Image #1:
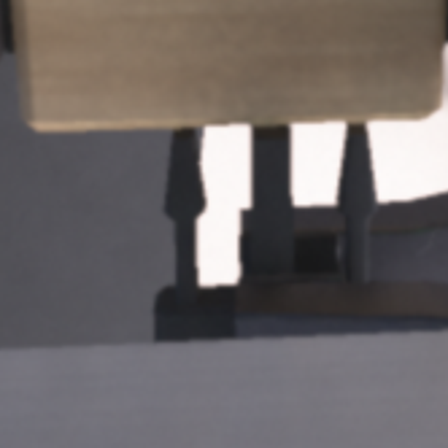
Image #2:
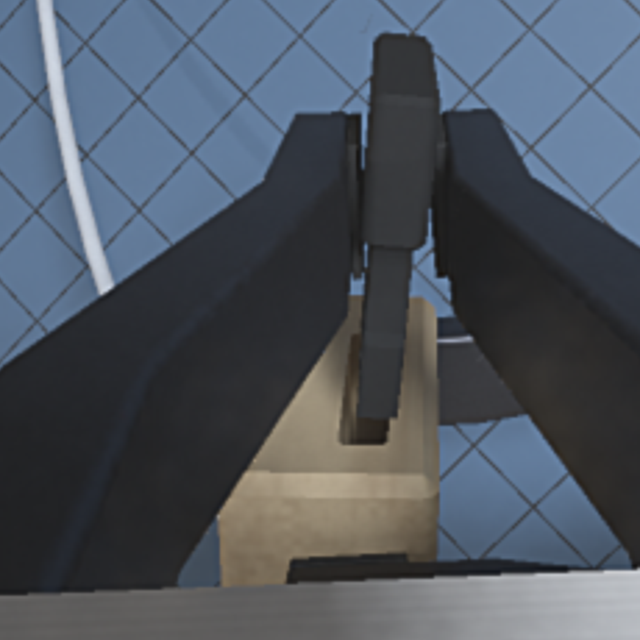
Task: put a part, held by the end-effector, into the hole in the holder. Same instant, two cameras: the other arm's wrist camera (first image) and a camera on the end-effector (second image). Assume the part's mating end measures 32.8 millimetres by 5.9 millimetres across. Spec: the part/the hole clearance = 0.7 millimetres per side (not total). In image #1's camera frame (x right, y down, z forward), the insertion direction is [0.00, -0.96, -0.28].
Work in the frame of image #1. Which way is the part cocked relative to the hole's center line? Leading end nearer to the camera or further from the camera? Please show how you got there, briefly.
Leading end at [270, 130]
20 mm back along its center line: [272, 251]
If it were straight, that would be at [271, 247]
The difference has a component of 4.5 px nearer to the camera
At about 3.35 px/mm, that's 4.5 / 3.35 = 1.3 mm
Its back end leans asin(1.3 / 20) = 4° that way, so its leading end points further from the camera
=> Further
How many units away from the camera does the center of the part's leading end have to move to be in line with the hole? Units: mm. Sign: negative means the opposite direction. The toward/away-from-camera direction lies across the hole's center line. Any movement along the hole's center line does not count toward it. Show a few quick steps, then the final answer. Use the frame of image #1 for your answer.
Image #1: leading end at [270, 130], hole at [259, 101]
Image #2: leading end at [377, 366], hole at [367, 384]
Let g be the gap along the axis, d the offset away from image #1's camera, and s the offset to the right in image #1
s ≈ 1.6 mm
In image #1 it looks 4.3 mm out along the axis: 0.92 g - 0.39 d = 4.3
In image #2 it looks 1.5 mm across the axis (right is positive): -1.0 d - 0.01 s = 1.5
Solving: g = 4.0 mm, d = -1.5 mm
=> 1.5
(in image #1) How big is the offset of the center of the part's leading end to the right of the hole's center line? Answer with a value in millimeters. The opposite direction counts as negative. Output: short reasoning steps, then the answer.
Leading end at [270, 130], hole at [259, 101]
Gap along the axis ≈ 4.0 mm
Pushed straight in, it lands at [270, 105]
Its miss has a component of 10.9 px to the right
Scale that way ≈ 6.64 px/mm
Offset = 10.9 / 6.64 = 1.6 mm
=> 1.6
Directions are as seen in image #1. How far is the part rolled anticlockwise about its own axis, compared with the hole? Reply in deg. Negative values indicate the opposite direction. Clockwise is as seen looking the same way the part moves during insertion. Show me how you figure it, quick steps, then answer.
Across its leading end, its midline runs from [172, 131] to [368, 128]
Matched to the hole, that would run from [172, 132] to [368, 127]
So it's rolled about 2° anticlockwise
=> 2
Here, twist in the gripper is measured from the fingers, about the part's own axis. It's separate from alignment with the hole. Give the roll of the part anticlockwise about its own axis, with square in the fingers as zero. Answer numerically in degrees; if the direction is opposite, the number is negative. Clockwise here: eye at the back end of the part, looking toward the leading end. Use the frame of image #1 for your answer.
0
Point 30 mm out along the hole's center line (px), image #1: [261, 276]
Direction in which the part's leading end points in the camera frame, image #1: [0.00, -0.98, -0.22]
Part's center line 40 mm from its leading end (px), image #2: [400, 116]
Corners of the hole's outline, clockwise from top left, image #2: [351, 332], [393, 333], [388, 445], [336, 445]
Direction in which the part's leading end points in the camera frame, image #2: [-0.10, 0.93, 0.35]
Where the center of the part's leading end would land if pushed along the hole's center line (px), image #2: [377, 389]
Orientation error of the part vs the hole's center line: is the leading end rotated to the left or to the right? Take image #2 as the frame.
Left
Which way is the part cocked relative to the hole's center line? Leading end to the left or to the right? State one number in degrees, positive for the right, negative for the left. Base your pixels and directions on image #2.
-4
